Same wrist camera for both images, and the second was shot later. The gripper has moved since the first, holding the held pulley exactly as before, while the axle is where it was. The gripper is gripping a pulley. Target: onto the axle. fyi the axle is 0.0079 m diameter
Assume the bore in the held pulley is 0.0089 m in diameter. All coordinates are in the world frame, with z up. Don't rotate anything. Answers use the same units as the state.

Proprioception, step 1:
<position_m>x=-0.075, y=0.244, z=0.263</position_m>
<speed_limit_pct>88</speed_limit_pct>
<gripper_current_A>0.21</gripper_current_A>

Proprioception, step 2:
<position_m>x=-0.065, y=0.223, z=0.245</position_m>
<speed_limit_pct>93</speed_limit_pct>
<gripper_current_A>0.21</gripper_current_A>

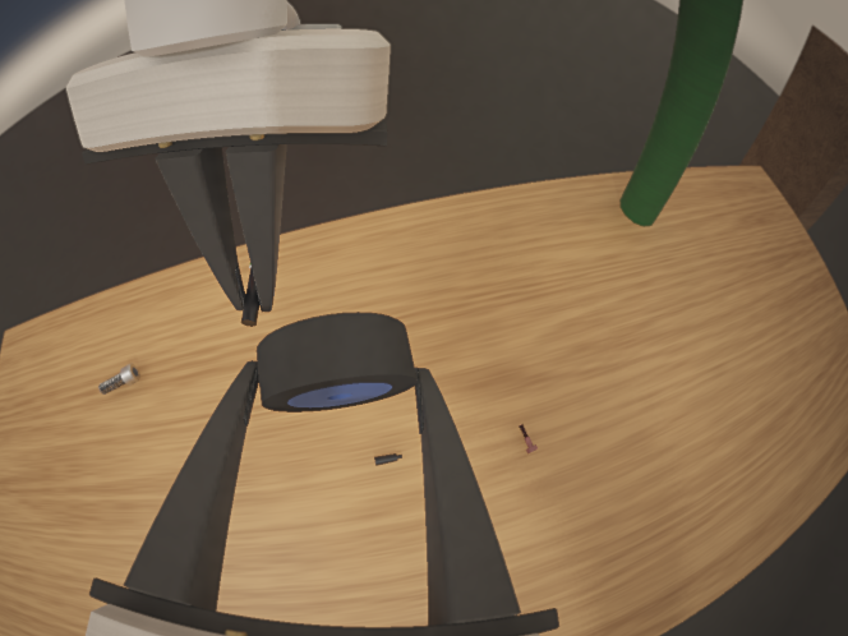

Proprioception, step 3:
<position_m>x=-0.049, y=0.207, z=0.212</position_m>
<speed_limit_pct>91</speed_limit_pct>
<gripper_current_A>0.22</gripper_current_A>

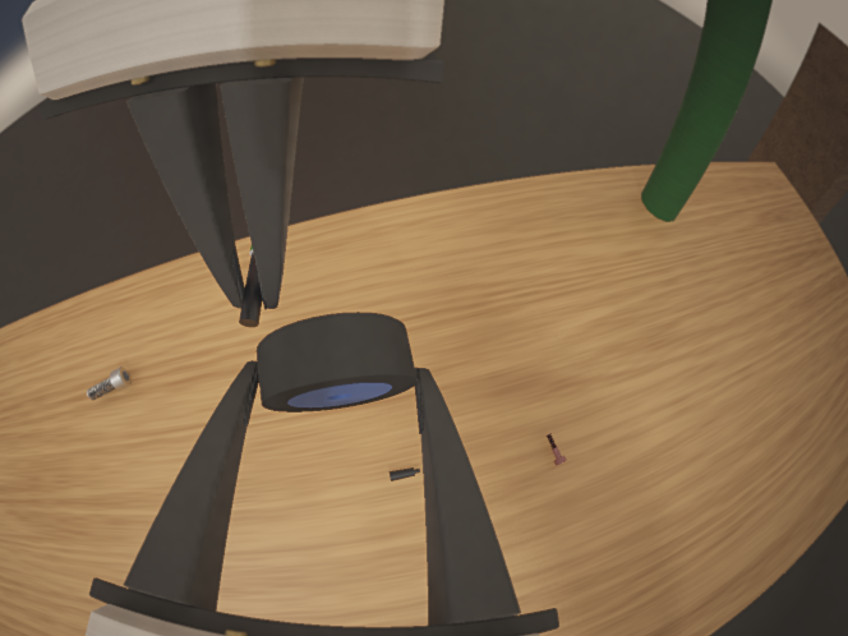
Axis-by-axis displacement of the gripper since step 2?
x=0.016, y=-0.016, z=-0.033
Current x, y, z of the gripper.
x=-0.049, y=0.207, z=0.212
